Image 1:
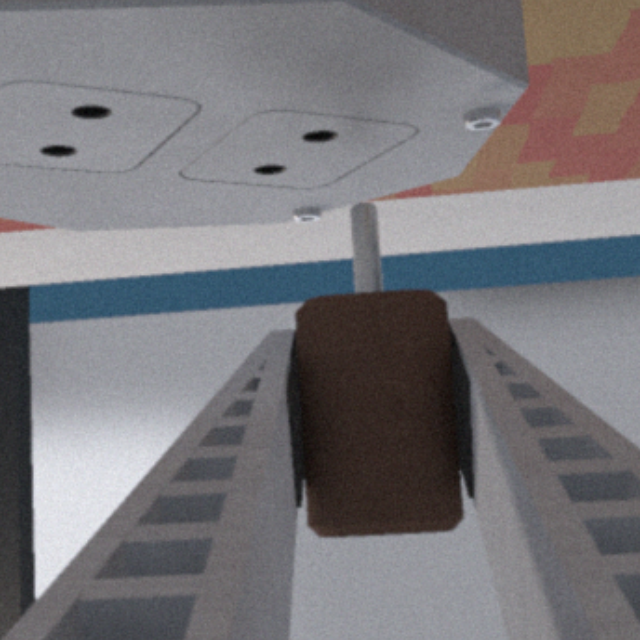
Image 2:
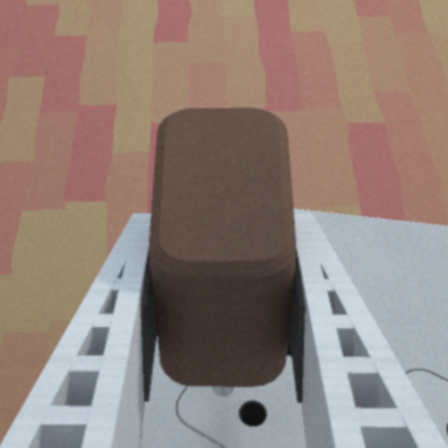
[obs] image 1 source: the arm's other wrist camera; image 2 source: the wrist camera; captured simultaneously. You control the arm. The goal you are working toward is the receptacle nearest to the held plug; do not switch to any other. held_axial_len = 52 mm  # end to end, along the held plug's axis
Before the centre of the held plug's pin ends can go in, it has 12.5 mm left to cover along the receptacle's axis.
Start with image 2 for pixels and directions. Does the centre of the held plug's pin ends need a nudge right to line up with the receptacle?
Yes
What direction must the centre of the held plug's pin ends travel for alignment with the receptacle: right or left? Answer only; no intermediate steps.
Right
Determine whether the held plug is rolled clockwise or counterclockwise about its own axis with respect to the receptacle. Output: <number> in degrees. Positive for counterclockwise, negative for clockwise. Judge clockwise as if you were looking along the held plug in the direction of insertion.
31
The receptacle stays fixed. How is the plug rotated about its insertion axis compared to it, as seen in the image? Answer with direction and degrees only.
counterclockwise 31 degrees
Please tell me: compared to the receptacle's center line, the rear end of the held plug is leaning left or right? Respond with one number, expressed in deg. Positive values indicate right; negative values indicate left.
0
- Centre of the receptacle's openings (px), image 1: (293, 153)
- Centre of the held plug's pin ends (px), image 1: (363, 219)
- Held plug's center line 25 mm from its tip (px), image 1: (373, 365)
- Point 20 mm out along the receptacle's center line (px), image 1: (300, 267)
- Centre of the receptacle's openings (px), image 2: (274, 378)
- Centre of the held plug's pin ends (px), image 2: (222, 346)
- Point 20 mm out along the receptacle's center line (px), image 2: (277, 326)
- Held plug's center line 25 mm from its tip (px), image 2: (222, 274)
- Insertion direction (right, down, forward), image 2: [0.02, 0.74, 0.67]
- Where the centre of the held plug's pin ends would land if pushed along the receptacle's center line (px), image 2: (222, 377)
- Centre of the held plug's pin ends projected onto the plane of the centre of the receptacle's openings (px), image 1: (358, 148)
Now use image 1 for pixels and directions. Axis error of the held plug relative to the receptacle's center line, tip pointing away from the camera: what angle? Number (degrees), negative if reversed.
0
